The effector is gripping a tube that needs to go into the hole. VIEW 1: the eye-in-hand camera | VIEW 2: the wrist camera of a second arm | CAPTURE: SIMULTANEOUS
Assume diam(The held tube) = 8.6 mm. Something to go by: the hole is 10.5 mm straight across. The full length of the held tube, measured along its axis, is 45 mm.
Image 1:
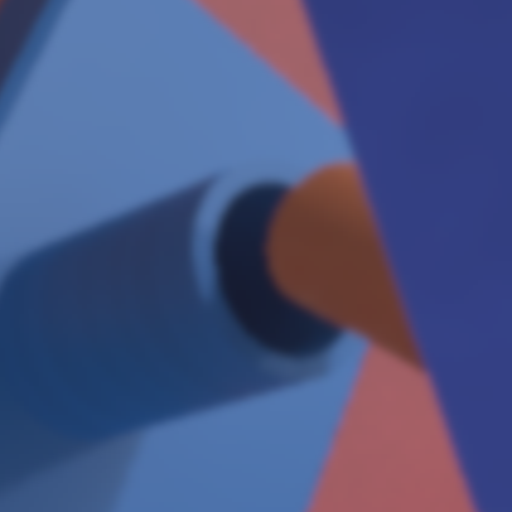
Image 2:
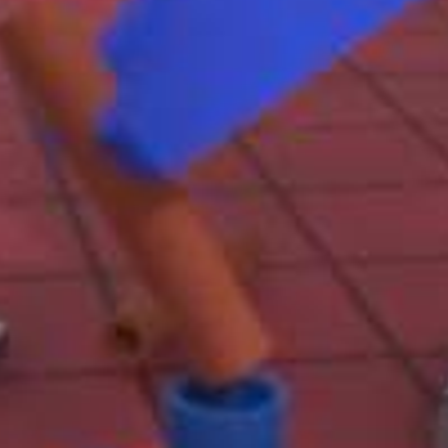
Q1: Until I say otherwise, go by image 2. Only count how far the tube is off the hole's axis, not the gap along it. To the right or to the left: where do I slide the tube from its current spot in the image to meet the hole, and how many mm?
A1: To the left, 1 mm
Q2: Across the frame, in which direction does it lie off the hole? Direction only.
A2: right
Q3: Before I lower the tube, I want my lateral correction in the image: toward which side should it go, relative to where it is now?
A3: The left.
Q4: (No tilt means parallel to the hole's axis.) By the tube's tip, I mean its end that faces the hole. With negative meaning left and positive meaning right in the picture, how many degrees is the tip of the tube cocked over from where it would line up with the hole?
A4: 31.8°
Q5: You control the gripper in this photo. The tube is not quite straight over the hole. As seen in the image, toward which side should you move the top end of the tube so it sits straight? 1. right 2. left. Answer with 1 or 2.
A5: 1
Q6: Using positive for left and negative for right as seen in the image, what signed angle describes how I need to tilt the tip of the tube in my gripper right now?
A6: 31.8°
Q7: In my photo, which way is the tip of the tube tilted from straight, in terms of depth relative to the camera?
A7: Toward the camera
